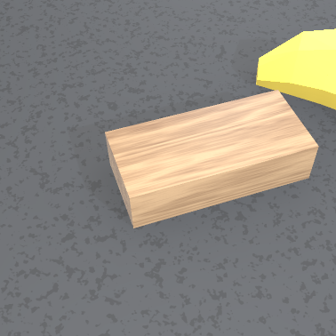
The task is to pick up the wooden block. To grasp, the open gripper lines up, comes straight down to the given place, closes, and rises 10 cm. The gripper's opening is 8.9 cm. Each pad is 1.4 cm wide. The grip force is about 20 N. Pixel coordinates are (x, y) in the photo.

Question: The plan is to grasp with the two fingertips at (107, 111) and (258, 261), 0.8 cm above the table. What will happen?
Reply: It's held firmly, and lifts cleanly.
